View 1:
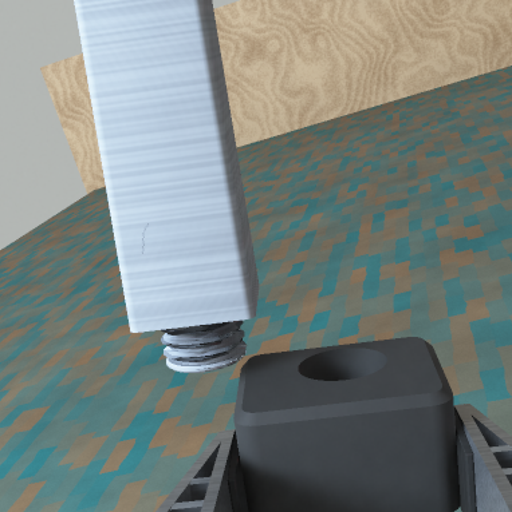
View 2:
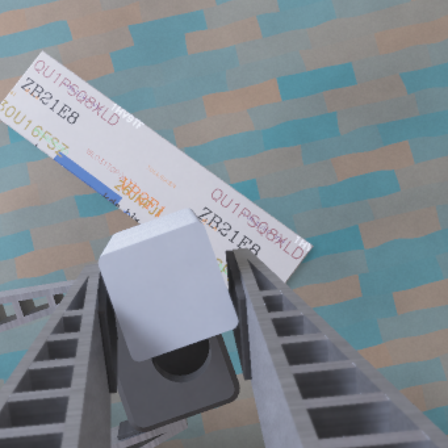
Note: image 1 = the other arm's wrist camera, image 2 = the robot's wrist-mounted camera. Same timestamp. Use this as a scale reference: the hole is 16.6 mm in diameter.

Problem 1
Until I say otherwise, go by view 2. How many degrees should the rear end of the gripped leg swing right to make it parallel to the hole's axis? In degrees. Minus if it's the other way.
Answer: 0
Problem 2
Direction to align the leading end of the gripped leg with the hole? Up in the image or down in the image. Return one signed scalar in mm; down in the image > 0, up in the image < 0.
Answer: +25.5
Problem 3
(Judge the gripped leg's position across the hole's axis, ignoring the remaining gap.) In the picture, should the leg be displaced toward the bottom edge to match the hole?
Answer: Yes
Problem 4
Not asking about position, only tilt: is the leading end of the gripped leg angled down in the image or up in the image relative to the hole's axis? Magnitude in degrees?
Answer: 0 deg
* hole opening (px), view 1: (342, 363)
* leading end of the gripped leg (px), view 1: (206, 358)
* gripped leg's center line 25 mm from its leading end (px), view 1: (185, 230)
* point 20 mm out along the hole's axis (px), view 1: (330, 259)
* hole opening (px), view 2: (181, 352)
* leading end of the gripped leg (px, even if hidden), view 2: (165, 259)
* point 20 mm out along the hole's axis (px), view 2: (182, 365)
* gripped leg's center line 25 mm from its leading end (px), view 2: (165, 265)
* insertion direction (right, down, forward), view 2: [0.04, 0.00, 1.00]
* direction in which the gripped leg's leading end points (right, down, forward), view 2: [0.04, 0.00, 1.00]
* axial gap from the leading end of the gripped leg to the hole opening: 2.5 mm
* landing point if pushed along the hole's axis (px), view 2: (165, 258)
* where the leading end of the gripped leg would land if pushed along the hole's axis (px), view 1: (208, 370)
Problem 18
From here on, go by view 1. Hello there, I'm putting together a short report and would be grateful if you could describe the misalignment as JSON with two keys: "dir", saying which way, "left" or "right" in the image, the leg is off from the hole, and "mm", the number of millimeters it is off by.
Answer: {"dir": "left", "mm": 25.1}
